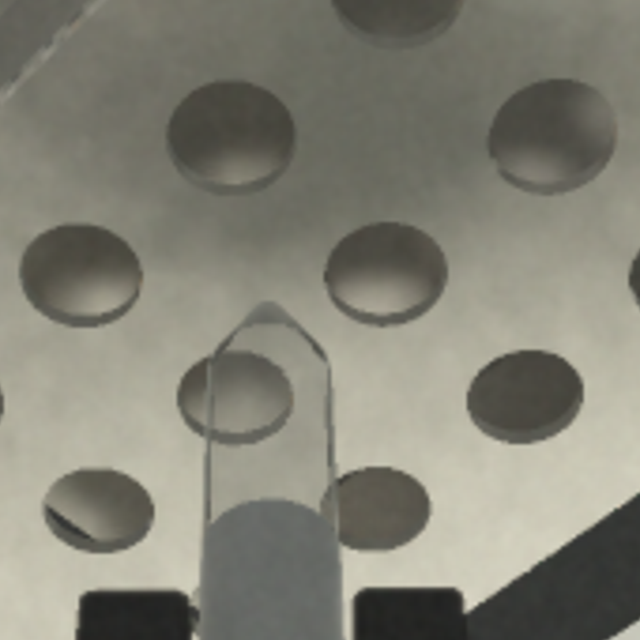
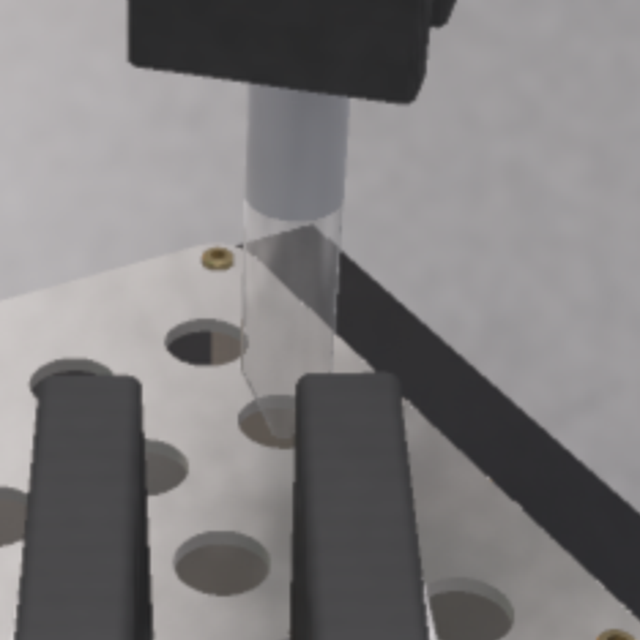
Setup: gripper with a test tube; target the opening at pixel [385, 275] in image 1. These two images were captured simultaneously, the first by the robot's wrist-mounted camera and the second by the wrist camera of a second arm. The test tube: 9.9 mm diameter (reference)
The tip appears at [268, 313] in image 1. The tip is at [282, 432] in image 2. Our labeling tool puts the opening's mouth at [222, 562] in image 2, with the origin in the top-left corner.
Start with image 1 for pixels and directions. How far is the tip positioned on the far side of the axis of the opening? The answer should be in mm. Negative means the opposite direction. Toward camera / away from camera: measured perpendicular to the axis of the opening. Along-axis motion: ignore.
-4.4
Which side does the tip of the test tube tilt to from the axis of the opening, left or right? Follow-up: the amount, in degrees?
0.0 degrees
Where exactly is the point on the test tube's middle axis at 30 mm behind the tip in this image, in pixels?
[270, 551]
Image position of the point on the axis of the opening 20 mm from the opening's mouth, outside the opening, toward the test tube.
[398, 412]
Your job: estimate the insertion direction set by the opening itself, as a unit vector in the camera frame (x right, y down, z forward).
[0.00, -0.67, 0.74]
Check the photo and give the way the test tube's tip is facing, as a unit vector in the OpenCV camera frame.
[0.00, -0.67, 0.74]
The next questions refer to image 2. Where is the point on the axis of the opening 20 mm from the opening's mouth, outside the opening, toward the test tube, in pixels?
[225, 418]
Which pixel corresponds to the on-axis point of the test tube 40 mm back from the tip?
[298, 108]
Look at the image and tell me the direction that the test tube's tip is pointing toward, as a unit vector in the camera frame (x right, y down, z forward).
[-0.02, 0.81, 0.59]
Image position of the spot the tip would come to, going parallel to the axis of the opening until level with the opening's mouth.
[279, 510]
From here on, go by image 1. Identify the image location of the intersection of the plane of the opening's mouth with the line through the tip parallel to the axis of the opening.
[267, 238]
